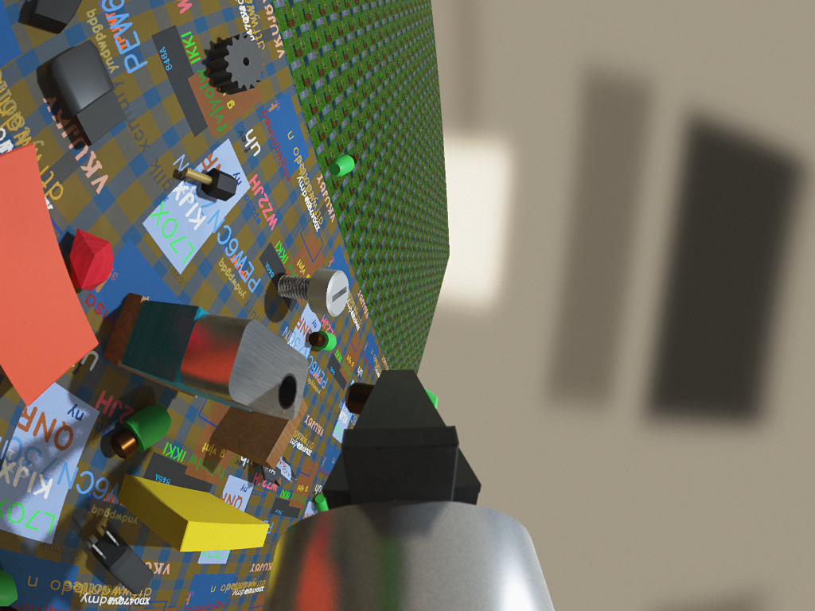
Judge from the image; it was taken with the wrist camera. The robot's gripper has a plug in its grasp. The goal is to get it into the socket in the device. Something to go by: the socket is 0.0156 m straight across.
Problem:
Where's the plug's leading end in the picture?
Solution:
(349, 396)

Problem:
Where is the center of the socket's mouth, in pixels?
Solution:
(288, 391)

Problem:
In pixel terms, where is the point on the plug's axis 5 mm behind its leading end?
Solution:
(359, 398)

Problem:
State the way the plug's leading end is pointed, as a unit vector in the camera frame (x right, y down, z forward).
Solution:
[-0.97, -0.11, 0.20]

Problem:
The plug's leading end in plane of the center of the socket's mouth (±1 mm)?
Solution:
No

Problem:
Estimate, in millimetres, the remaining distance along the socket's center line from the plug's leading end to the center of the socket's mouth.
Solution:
29.6 mm

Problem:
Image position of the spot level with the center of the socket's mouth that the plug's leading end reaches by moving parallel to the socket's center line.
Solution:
(294, 386)

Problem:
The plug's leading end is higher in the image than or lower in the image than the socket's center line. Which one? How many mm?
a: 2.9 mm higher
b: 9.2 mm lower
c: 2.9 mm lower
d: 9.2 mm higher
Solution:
a

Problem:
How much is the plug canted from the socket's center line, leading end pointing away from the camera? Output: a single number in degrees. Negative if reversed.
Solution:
-2

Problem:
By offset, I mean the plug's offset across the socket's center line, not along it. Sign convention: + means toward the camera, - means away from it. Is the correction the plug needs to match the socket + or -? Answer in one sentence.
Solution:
The correction is +.

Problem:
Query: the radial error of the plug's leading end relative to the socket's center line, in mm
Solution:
6.0
